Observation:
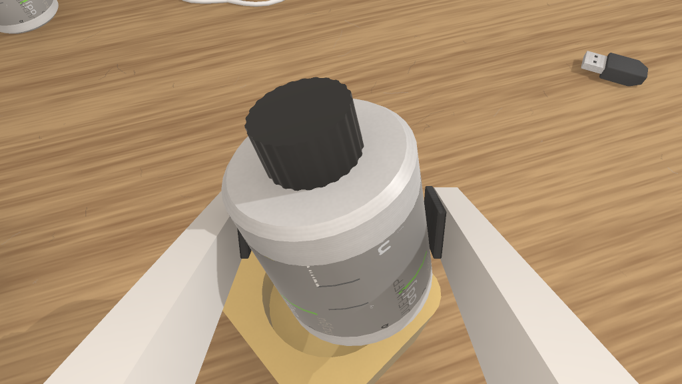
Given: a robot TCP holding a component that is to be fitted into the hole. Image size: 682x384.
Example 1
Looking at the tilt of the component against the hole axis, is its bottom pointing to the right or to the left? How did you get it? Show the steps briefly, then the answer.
Bottom at (358, 277)
50 mm back along its center line: (315, 158)
If it were straight, that would be at (367, 190)
The difference has a component of 52.7 px to the left
At about 4.69 px/mm, that's 52.7 / 4.69 = 11.2 mm
Its tail end leans asin(11.2 / 50) = 13° that way, so its bottom points to the right
Final answer: Right

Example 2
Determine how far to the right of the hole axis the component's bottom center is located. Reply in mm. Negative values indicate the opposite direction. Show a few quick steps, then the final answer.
Bottom at (358, 277), hole at (329, 286)
Gap along the axis ≈ 16.3 mm
Pushed straight in, it lands at (357, 294)
Its miss has a component of 28.0 px to the right
Scale that way ≈ 2.92 px/mm
Offset = 28.0 / 2.92 = 9.6 mm
Final answer: 9.6

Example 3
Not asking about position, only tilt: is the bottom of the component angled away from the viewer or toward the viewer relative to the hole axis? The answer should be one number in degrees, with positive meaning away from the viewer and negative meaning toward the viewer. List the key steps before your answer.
Bottom at (358, 277)
50 mm back along its center line: (315, 158)
If it were straight, that would be at (367, 190)
The difference has a component of 38.1 px away from the viewer
At about 3.88 px/mm, that's 38.1 / 3.88 = 9.8 mm
Its tail end leans asin(9.8 / 50) = 11° that way, so its bottom points toward the viewer
Final answer: -11

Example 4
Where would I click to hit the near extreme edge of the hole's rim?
(326, 357)

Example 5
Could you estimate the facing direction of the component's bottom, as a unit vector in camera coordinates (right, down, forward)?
[0.22, 0.67, 0.71]
